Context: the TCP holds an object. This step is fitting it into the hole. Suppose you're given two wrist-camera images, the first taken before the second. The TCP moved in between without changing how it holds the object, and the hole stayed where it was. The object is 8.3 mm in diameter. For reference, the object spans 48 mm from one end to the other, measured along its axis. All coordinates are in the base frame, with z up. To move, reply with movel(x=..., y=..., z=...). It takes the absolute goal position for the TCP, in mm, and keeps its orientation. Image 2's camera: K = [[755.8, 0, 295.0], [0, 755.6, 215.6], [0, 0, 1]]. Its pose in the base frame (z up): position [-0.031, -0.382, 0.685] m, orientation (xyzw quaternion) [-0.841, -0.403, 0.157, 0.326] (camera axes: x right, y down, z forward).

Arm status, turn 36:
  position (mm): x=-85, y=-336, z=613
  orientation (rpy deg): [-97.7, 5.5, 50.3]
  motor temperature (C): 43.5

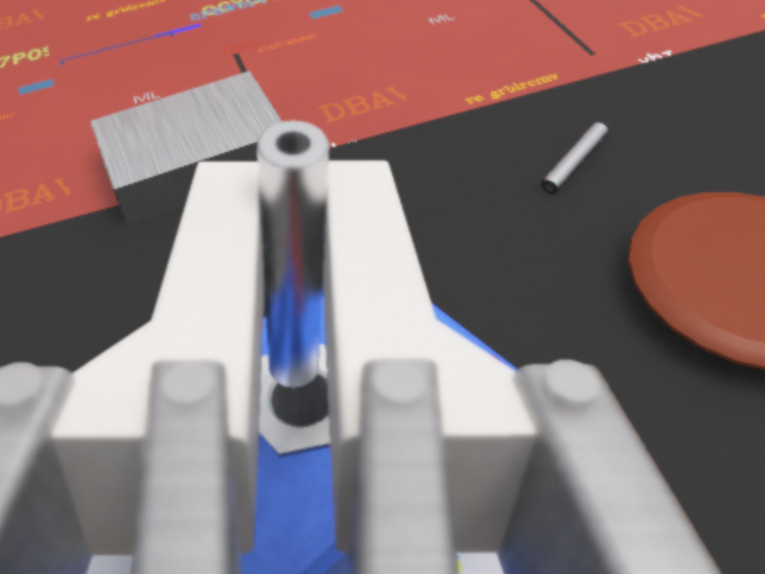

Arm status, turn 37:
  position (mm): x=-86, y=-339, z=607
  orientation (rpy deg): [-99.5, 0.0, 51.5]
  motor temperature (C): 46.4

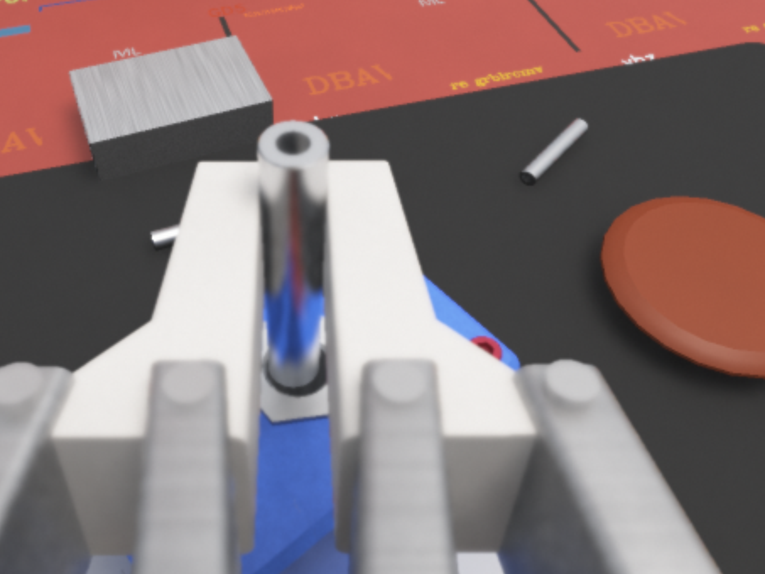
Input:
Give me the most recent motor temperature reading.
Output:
46.4 C

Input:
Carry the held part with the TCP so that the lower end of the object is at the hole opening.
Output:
movel(x=-86, y=-338, z=606)

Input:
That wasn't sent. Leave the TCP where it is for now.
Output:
movel(x=-86, y=-339, z=607)
